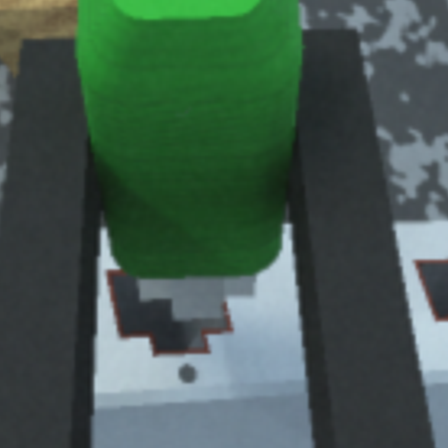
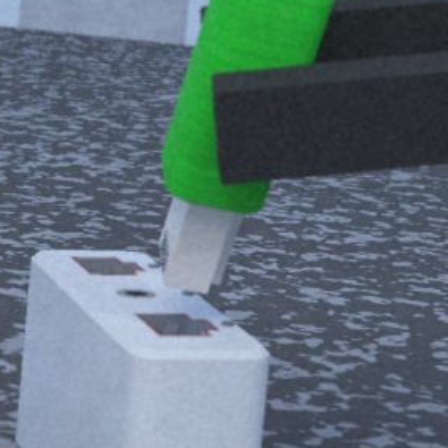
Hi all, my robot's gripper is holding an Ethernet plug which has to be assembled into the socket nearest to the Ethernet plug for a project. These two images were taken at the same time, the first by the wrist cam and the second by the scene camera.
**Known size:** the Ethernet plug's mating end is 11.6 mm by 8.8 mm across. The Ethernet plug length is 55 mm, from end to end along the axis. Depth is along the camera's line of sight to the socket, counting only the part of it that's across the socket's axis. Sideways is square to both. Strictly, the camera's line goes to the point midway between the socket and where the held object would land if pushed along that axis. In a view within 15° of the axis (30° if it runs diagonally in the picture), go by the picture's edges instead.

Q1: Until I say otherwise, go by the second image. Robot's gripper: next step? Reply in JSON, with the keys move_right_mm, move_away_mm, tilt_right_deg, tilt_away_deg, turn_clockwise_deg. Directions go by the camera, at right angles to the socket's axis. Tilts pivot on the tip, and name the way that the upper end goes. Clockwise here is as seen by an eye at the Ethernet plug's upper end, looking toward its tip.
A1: {"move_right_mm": -0.7, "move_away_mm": -0.3, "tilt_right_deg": -11, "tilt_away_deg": 19, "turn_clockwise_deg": -10}
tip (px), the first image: (196, 268)
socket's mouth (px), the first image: (169, 301)
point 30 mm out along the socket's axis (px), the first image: (270, 142)
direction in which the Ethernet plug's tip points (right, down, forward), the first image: [0.03, 0.50, 0.86]
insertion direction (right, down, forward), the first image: [-0.30, 0.61, 0.73]
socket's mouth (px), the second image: (172, 324)
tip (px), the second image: (182, 269)
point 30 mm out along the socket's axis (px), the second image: (191, 122)
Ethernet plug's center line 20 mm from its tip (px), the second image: (220, 152)
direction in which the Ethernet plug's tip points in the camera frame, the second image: [-0.29, 0.88, 0.38]
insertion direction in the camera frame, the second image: [-0.09, 0.99, 0.08]
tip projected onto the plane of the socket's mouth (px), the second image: (177, 324)
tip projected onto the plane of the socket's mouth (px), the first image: (171, 307)
